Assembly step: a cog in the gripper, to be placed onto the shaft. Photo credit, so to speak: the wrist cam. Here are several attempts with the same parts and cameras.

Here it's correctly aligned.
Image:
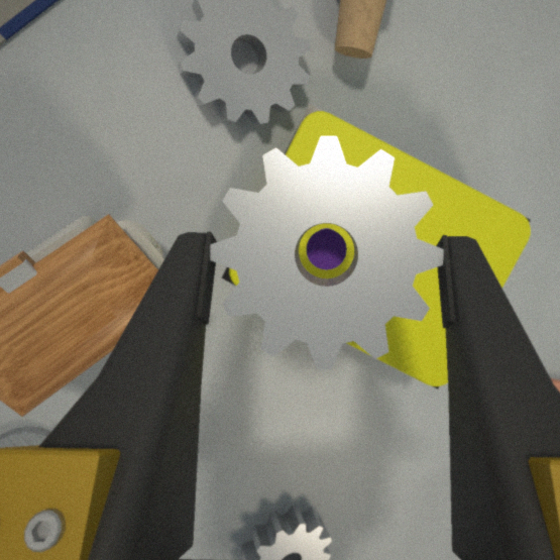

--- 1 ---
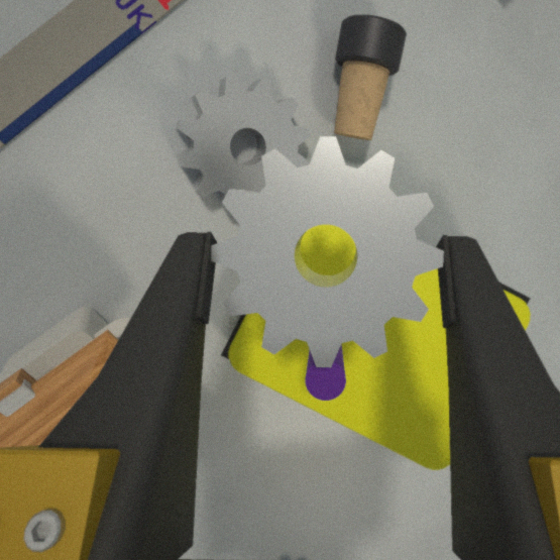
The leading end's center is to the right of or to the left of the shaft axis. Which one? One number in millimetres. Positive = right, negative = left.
0.5
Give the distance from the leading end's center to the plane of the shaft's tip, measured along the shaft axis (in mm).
4.7 mm

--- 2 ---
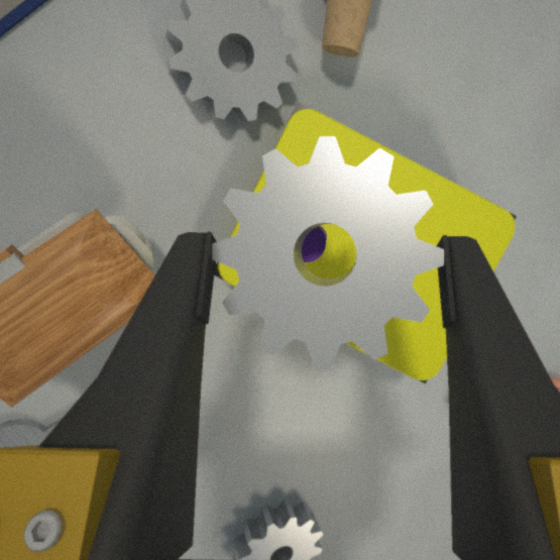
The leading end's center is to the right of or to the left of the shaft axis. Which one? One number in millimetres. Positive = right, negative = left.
5.6
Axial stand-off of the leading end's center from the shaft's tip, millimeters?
Unclear when looking along the axis: about 4 to 16 mm. A look from the side would settle it.

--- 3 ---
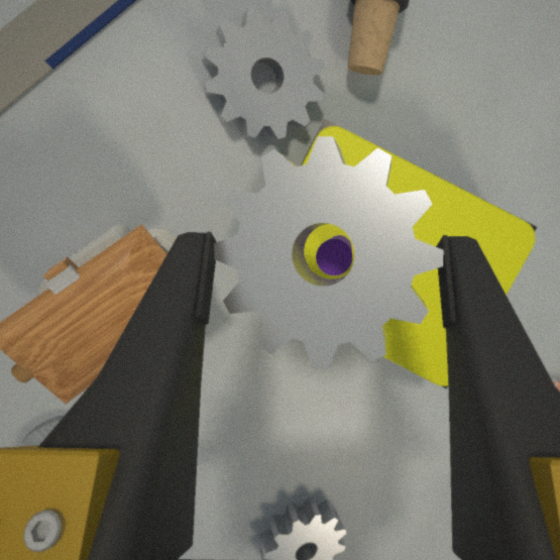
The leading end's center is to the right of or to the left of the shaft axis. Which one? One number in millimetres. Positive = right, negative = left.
0.0
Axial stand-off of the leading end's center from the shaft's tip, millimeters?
Unclear when looking along the axis: about 12 to 24 mm. A look from the side would settle it.
